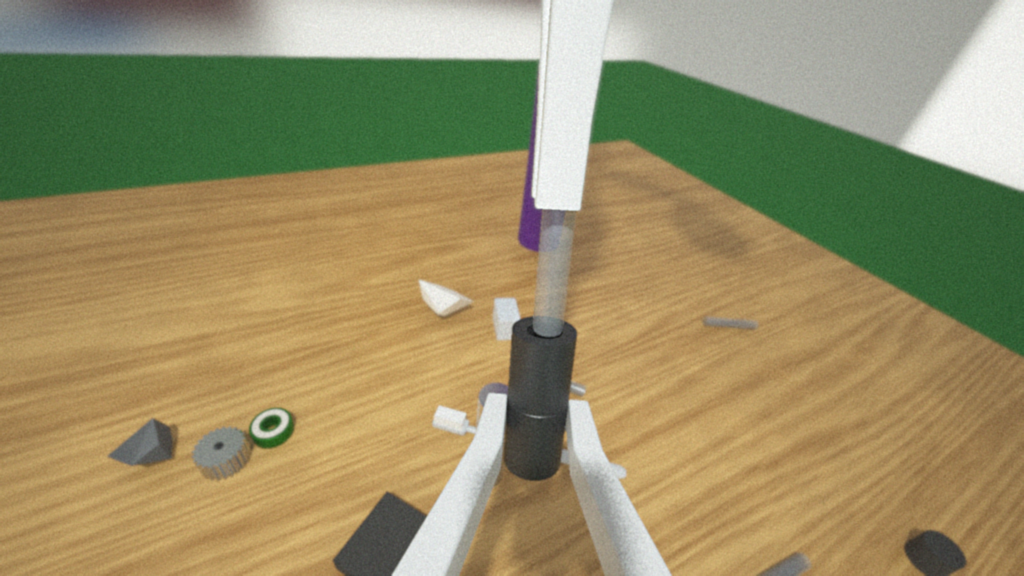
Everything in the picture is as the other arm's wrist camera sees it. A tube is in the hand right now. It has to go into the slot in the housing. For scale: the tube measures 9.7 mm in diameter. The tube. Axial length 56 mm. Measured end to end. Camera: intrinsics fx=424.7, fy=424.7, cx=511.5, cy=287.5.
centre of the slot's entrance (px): (544, 329)
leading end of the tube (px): (547, 330)
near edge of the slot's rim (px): (543, 338)
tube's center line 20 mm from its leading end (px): (553, 272)
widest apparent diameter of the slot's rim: 36 px
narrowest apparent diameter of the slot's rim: 16 px
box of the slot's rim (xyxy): [527, 322, 562, 338]
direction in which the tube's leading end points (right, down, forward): [-0.06, 0.93, 0.37]
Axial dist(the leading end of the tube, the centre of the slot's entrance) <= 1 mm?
yes
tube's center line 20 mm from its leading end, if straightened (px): (553, 272)
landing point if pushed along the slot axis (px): (547, 331)
